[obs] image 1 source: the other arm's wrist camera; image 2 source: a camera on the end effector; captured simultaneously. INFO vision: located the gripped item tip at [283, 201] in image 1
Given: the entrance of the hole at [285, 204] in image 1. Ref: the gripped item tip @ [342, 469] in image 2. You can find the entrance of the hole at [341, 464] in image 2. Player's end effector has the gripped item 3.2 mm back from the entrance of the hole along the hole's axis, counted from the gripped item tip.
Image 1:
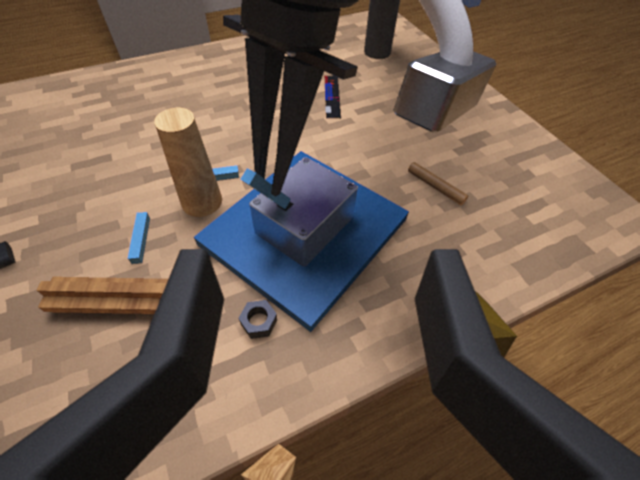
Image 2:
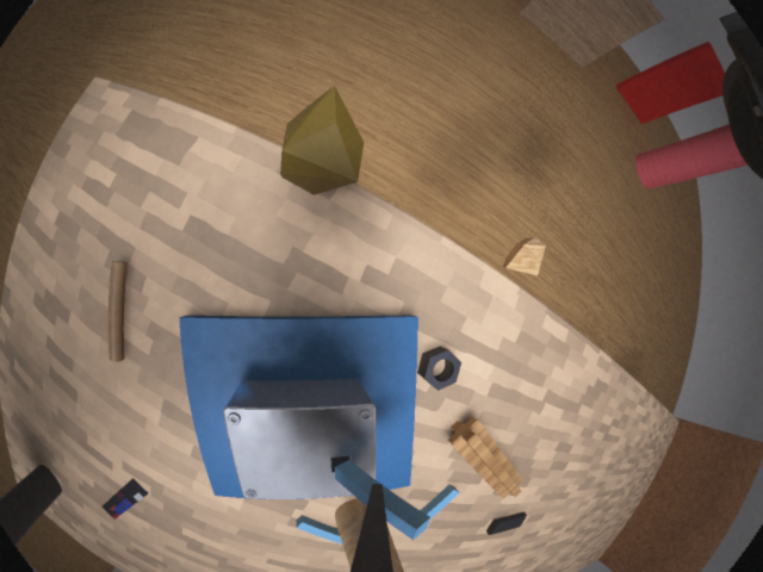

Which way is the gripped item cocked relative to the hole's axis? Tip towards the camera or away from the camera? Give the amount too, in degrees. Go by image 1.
17° away
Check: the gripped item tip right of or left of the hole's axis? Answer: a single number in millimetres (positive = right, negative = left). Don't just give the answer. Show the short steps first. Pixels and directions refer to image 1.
Tip at [283, 201], hole at [285, 204]
Gap along the axis ≈ 3.2 mm
Pushed straight in, it lands at [284, 204]
Its miss has a component of 1.2 px left
Scale that way ≈ 1.22 px/mm
Offset = 1.2 / 1.22 = 1.0 mm
Answer: -1.0
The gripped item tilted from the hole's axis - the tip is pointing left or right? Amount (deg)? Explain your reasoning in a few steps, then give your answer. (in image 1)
Tip at [283, 201]
50 mm back along its center line: [249, 177]
If it were straight, that would be at [280, 154]
The difference has a component of 32.2 px left
At about 1.43 px/mm, that's 32.2 / 1.43 = 22.5 mm
Its back end leans asin(22.5 / 50) = 27° that way, so its tip points right
Answer: 27° right
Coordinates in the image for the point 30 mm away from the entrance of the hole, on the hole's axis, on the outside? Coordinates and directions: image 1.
[283, 178]
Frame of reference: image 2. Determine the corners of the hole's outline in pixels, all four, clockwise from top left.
[331, 458], [350, 456], [350, 470], [332, 472]
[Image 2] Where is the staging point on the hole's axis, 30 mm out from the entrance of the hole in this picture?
[351, 502]
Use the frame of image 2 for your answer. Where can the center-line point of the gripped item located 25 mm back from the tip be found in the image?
[376, 497]
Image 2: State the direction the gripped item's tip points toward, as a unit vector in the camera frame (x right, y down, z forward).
[-0.71, -0.15, 0.69]
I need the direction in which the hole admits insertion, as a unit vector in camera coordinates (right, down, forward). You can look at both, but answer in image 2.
[-0.26, -0.01, 0.97]
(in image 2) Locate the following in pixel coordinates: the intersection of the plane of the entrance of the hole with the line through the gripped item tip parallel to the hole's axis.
[341, 466]
